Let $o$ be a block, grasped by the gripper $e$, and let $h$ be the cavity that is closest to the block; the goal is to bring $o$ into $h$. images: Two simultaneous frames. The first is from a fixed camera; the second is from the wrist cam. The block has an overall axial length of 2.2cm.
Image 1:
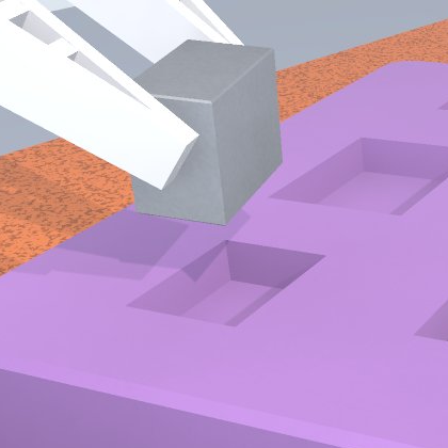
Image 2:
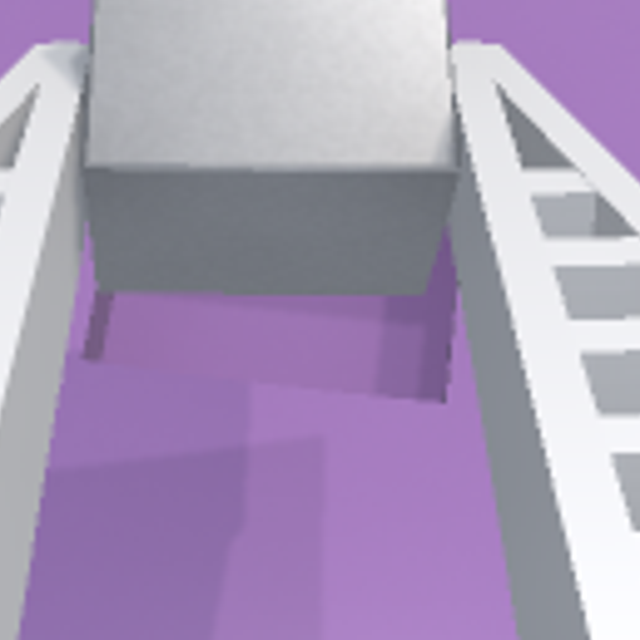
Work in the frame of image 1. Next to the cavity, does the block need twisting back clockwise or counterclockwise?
clockwise
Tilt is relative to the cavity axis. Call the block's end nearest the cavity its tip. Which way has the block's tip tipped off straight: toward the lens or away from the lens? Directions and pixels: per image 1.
Away from the lens, by 6°.
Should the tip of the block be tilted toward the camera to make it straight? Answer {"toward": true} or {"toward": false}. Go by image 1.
{"toward": true}
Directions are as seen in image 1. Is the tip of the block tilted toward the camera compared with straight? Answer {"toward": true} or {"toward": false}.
{"toward": false}
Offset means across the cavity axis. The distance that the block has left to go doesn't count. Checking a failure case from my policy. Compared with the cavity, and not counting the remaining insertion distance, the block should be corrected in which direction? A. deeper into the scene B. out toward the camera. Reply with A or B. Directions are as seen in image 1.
B
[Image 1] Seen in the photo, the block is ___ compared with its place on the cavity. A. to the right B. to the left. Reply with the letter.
B
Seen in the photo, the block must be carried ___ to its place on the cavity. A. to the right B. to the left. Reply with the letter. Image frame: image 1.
A
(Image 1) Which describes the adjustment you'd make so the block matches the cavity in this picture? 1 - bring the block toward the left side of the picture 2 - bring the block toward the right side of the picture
2
